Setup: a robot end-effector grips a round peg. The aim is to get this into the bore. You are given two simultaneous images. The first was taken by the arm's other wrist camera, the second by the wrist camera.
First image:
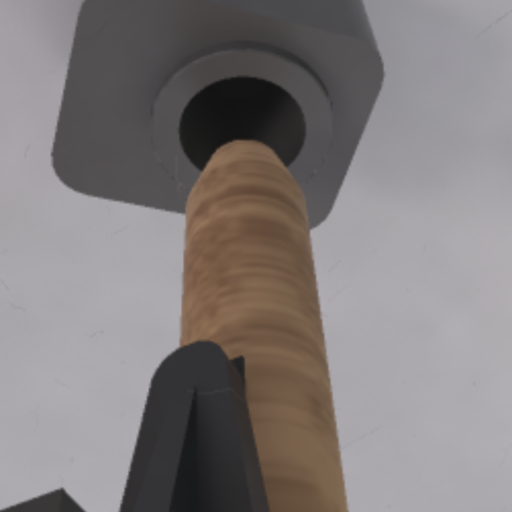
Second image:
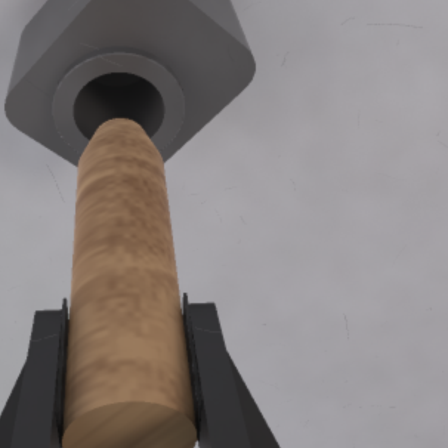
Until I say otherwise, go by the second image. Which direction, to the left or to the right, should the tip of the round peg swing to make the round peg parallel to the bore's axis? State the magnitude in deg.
0°
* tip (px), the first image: [244, 169]
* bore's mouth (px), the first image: [242, 132]
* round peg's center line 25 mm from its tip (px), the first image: [248, 253]
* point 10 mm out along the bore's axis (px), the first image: [243, 159]
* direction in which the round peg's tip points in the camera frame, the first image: [-0.05, -0.54, 0.84]
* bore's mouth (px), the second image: [119, 112]
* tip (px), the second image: [119, 139]
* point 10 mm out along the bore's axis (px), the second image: [119, 132]
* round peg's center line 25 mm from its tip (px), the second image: [122, 201]
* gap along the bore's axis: 14 mm
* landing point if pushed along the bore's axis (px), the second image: [119, 112]
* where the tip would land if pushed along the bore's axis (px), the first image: [242, 132]
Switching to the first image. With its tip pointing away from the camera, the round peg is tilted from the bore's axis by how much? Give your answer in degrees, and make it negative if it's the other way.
0
